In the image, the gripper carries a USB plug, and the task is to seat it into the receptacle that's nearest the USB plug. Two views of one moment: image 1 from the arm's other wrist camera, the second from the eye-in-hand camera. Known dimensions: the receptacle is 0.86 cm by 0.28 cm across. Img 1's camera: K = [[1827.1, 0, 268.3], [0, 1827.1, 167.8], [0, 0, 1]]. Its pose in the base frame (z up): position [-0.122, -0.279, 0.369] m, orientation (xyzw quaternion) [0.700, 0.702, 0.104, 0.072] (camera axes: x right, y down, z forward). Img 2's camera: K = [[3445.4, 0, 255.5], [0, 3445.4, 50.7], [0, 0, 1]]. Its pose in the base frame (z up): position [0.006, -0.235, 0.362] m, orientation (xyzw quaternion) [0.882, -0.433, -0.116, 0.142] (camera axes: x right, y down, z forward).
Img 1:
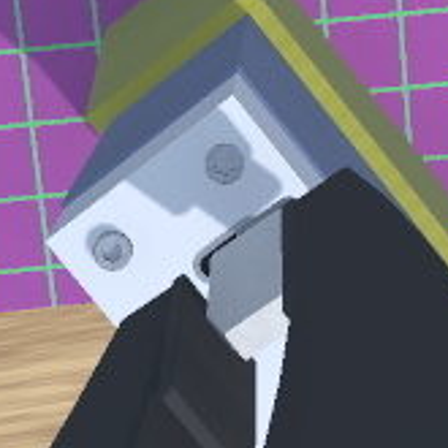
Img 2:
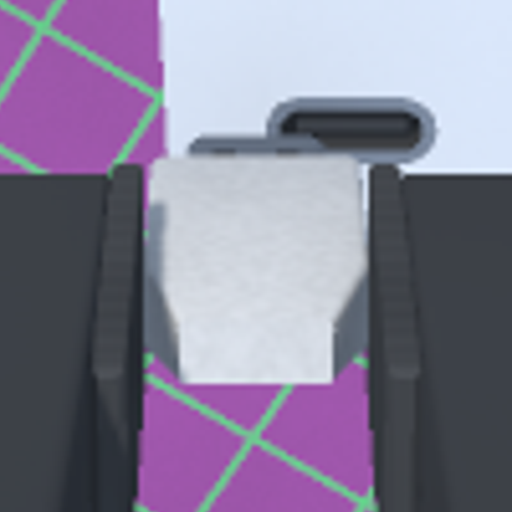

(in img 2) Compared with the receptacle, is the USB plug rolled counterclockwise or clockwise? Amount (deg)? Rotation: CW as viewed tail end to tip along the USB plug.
clockwise, 2°
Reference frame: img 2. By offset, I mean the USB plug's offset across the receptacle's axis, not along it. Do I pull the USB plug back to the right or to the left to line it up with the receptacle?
right
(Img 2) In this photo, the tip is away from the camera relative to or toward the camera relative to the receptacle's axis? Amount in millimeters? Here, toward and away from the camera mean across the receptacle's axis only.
away, 1.4 mm
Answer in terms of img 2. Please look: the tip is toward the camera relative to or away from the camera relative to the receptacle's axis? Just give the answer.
away
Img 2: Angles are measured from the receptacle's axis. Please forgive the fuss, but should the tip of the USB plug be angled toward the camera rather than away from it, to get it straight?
Yes
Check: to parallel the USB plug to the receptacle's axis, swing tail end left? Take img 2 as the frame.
yes
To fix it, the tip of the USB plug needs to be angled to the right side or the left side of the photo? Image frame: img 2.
It needs to be angled to the right side.
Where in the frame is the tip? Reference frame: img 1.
[267, 220]
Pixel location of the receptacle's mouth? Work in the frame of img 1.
[232, 250]
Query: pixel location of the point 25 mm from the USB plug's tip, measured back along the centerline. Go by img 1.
[267, 308]
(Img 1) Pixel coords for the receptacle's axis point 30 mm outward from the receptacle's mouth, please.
[223, 319]
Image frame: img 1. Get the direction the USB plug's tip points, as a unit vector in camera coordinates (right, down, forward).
[0.00, -0.32, 0.95]
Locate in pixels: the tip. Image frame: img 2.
[256, 154]
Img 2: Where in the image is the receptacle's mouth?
[351, 130]
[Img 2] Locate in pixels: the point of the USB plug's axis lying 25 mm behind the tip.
[256, 320]
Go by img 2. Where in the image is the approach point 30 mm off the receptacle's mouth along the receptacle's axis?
[319, 393]
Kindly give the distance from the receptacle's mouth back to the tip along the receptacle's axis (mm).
2.0 mm
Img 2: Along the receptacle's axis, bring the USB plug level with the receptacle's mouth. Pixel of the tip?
[258, 138]
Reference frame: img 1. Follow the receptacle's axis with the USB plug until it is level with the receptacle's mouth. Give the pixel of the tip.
[268, 216]
